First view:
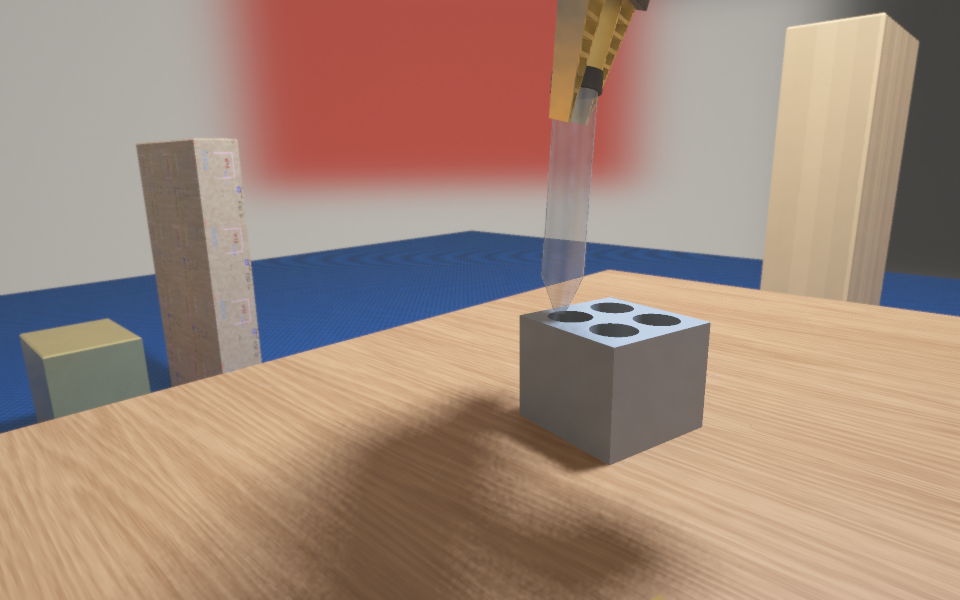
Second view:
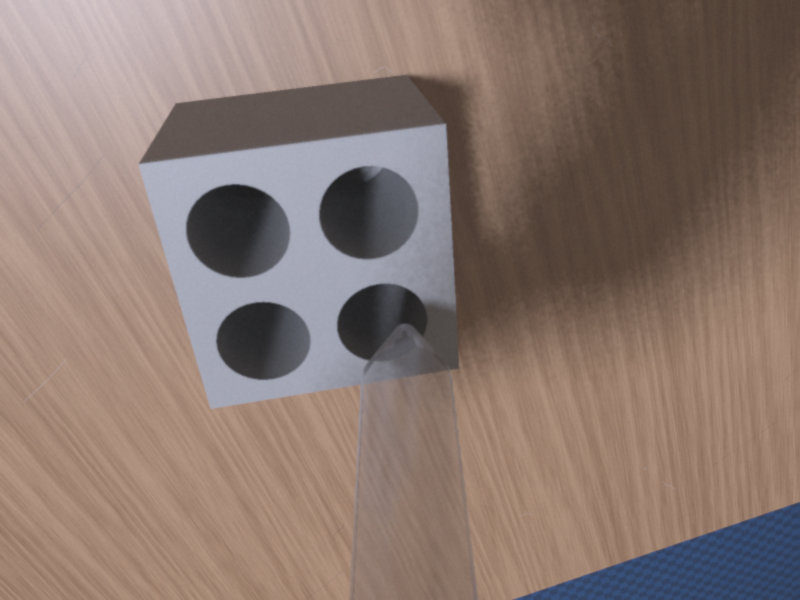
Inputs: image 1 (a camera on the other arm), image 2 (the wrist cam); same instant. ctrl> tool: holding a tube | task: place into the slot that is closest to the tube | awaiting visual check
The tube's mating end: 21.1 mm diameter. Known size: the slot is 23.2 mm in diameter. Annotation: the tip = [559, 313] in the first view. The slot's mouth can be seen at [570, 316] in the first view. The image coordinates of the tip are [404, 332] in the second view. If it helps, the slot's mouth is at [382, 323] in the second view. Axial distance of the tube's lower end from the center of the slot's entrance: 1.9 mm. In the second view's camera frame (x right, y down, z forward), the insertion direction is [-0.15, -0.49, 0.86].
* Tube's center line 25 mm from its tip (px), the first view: [563, 264]
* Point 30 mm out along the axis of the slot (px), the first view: [571, 258]
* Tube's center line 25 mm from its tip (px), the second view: [407, 400]
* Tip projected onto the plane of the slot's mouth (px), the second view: [403, 328]
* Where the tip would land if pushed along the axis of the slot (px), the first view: [559, 317]
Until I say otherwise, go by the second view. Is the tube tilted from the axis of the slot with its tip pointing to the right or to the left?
Right
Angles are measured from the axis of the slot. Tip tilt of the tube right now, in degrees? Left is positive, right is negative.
-9°
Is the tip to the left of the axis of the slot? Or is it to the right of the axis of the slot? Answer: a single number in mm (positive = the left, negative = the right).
-5
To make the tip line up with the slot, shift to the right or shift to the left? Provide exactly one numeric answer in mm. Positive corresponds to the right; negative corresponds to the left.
-5
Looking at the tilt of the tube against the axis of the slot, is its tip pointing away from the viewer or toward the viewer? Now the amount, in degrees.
Toward, 3 deg
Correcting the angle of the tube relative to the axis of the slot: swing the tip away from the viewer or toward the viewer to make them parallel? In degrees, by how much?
Away, 3 deg
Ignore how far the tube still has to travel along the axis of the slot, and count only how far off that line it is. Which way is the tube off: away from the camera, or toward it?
away
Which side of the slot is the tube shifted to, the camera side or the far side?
The far side, 3 mm.
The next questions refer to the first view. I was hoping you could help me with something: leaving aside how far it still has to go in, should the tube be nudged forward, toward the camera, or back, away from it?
back
